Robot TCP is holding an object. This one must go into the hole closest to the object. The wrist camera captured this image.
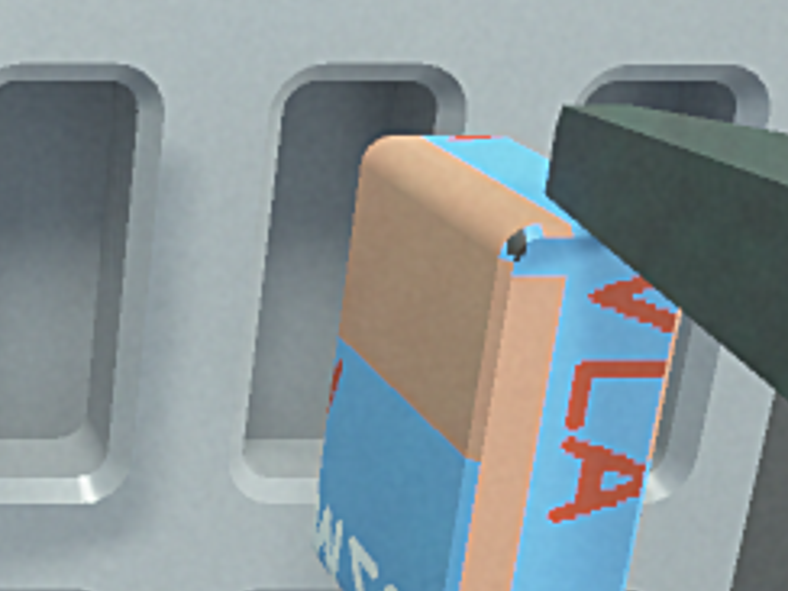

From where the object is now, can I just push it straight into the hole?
Yes. It's lined up and straight, so slide it straight in.

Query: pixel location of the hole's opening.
(343, 293)

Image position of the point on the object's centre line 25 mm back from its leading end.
(539, 473)

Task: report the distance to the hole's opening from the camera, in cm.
18.4 cm

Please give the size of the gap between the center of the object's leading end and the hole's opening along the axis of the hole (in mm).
17.3 mm

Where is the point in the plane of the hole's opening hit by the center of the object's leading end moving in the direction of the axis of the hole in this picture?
(340, 293)

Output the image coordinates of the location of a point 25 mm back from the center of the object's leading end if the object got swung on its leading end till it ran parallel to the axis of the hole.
(538, 473)
